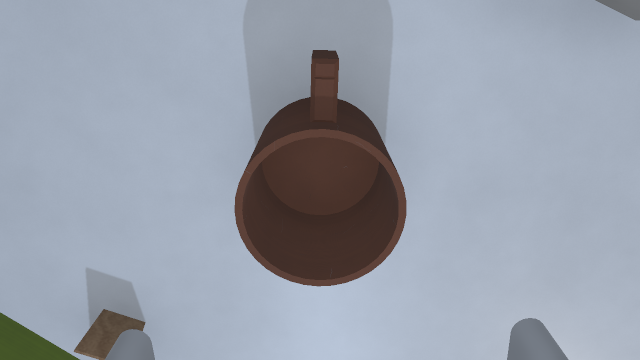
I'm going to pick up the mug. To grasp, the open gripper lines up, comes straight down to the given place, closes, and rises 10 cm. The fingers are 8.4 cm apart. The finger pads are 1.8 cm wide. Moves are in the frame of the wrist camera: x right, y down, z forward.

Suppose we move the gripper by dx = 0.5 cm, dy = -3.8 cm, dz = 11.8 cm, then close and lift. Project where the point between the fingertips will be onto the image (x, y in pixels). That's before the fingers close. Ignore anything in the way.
(335, 186)

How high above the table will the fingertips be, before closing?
5.4 cm

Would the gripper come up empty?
Yes.
